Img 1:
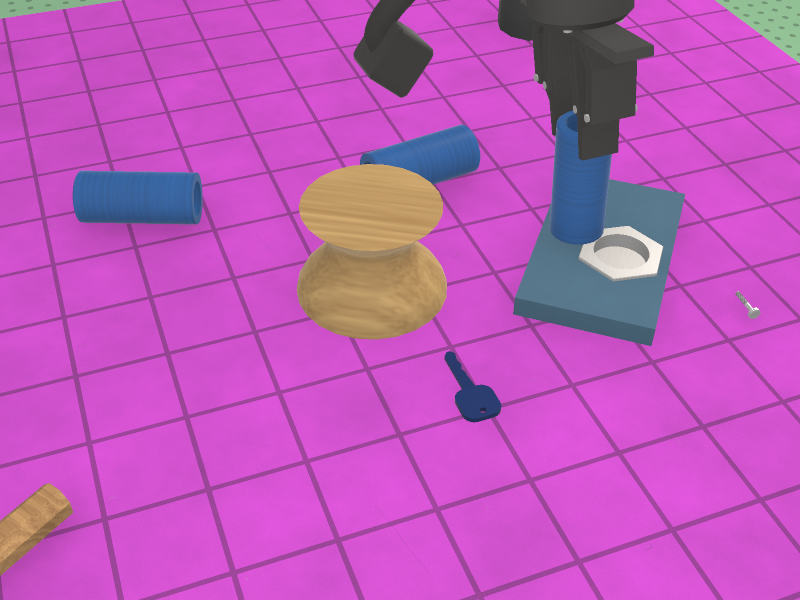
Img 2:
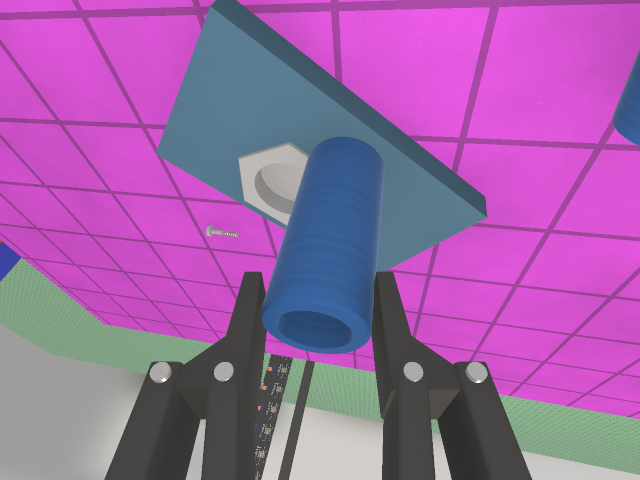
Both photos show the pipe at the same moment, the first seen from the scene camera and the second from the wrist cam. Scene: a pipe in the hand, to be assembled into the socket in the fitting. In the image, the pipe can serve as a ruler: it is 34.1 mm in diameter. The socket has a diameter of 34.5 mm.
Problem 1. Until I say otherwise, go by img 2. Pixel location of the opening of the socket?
(288, 190)
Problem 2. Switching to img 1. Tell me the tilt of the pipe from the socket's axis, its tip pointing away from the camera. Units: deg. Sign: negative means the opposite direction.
-1.0
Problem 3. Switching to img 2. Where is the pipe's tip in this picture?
(345, 170)
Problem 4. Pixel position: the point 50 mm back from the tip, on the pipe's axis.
(327, 261)
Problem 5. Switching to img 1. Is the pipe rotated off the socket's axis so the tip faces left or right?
right
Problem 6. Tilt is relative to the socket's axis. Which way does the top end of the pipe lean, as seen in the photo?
Left
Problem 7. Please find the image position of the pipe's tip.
(576, 228)
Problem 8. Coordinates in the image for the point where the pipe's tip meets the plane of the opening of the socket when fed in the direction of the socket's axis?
(576, 229)
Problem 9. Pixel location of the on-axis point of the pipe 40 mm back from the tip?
(581, 175)
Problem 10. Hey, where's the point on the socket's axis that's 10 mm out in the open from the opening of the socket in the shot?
(623, 238)
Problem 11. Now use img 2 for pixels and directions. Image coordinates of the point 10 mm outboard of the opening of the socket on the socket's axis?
(282, 205)
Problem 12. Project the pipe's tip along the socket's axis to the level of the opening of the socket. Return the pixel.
(345, 168)
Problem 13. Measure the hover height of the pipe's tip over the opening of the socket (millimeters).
1.1 mm
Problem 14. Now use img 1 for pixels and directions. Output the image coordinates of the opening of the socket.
(621, 251)
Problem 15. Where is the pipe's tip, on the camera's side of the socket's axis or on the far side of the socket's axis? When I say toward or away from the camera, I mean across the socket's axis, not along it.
far side
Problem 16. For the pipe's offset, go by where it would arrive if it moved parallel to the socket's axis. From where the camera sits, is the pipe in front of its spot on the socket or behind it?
behind
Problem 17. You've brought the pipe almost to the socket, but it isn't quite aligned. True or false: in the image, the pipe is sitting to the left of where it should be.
True
